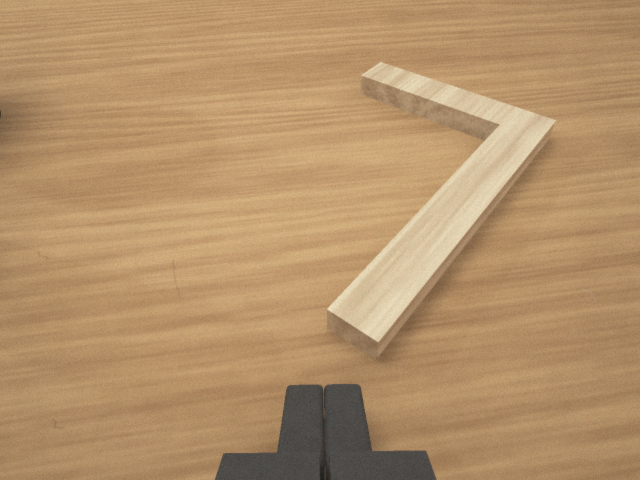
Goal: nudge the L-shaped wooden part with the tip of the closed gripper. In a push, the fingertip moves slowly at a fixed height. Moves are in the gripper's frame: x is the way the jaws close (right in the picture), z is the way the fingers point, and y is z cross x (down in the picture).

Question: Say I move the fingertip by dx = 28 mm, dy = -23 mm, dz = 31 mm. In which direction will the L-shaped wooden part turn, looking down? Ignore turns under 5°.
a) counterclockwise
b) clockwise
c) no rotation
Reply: c
